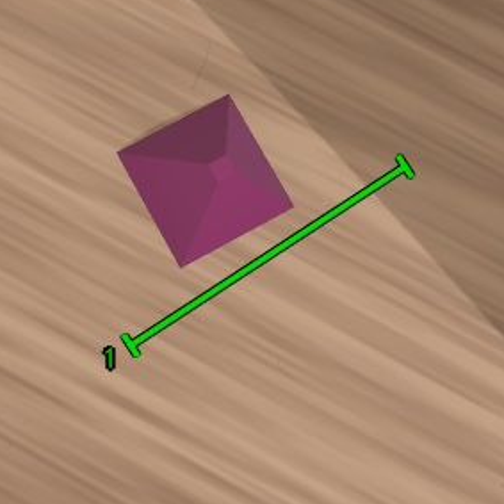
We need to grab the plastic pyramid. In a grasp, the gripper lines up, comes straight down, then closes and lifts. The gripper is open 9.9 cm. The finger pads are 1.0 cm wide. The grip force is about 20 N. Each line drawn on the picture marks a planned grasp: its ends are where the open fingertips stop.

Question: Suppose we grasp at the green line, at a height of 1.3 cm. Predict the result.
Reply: The fingers miss it, and close on air.
